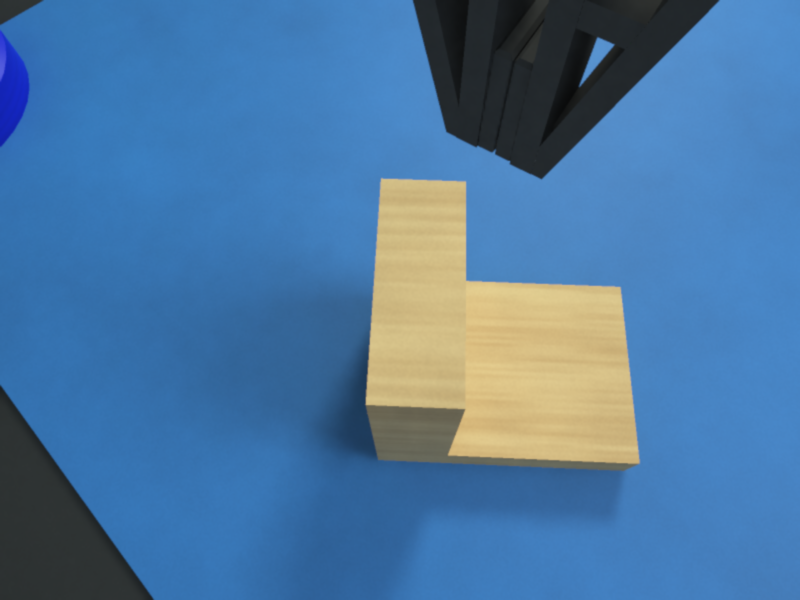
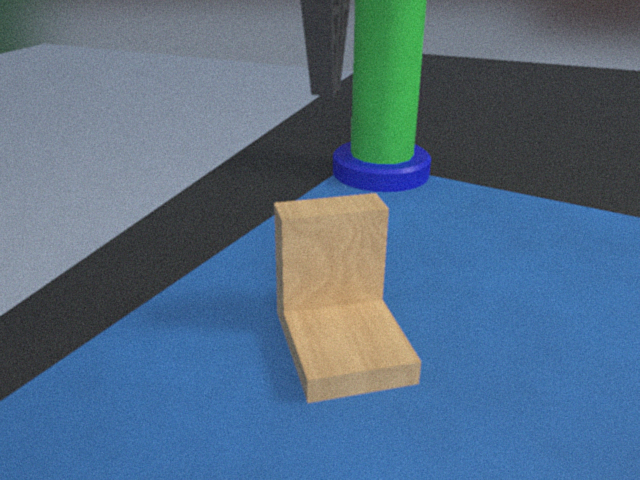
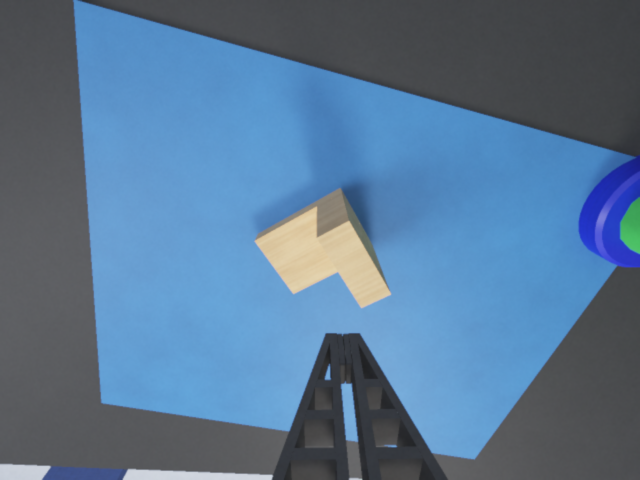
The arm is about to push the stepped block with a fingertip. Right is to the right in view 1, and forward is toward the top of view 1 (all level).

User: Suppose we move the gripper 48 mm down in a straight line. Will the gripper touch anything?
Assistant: No.
